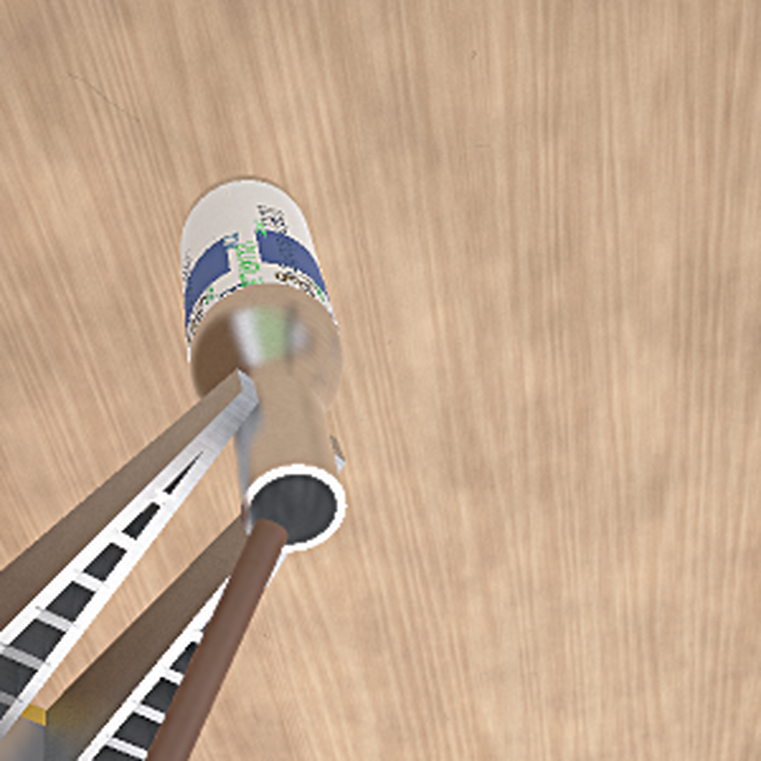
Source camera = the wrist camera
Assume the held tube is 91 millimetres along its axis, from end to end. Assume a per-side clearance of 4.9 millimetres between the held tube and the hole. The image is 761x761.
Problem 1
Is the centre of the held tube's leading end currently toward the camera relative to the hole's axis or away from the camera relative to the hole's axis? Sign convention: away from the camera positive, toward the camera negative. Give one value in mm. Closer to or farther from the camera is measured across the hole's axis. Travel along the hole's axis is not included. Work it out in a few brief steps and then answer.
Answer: Leading end at x=271, y=530, hole at x=293, y=510
Gap along the axis ≈ 2.1 mm
Pushed straight in, it lands at x=270, y=523
Its miss has a component of 8.8 px away from the camera
Scale that way ≈ 4.23 px/mm
Offset = 8.8 / 4.23 = 2.1 mm
=> 2.1
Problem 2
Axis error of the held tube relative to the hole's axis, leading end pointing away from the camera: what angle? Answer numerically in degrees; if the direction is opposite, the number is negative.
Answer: -18
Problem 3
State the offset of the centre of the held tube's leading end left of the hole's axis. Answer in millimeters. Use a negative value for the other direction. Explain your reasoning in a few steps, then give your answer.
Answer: Leading end at x=271, y=530, hole at x=293, y=510
Gap along the axis ≈ 2.1 mm
Pushed straight in, it lands at x=270, y=523
Its miss has a component of 25.0 px left
Scale that way ≈ 5.33 px/mm
Offset = 25.0 / 5.33 = 4.7 mm
=> 4.7
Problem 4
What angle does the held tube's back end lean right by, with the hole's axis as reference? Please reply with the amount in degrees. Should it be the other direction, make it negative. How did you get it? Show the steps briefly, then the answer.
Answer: Leading end at x=271, y=530
30 mm back along its center line: x=208, y=668
If it were straight, that would be at x=288, y=644
The difference has a component of 86.7 px left
At about 5.82 px/mm, that's 86.7 / 5.82 = 14.9 mm
Its back end leans asin(14.9 / 30) = 30° that way, so its leading end points right
=> -30
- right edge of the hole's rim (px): x=337, y=502
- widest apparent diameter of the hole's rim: 90 px
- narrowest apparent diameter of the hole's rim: 71 px
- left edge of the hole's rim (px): x=249, y=518
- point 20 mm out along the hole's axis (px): x=306, y=581
